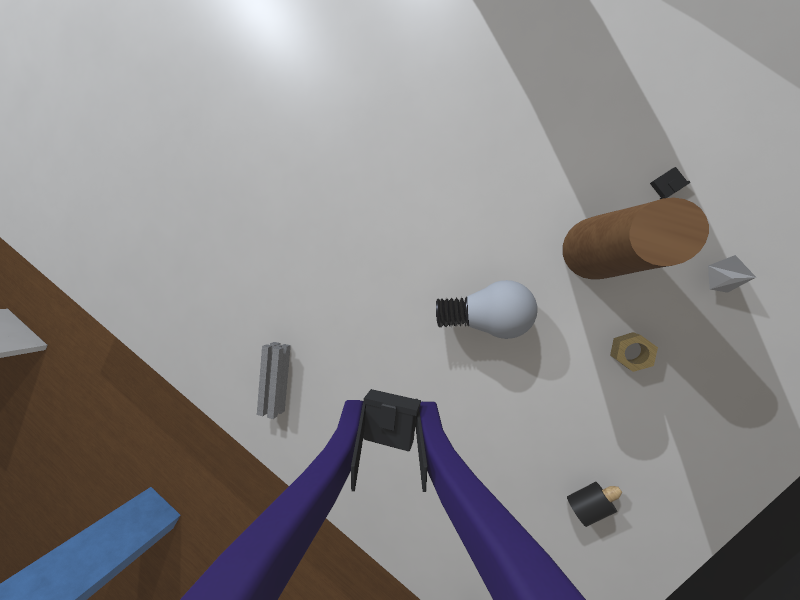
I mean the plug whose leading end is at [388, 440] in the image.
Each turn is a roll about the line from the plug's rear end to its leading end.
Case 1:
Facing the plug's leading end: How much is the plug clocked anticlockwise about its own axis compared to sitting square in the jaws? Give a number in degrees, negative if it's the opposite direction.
16.0
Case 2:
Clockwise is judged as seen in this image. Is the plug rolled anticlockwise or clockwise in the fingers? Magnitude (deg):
clockwise, 16.0 deg
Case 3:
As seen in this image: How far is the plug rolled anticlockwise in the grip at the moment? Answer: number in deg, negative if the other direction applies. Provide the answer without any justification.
-16.0
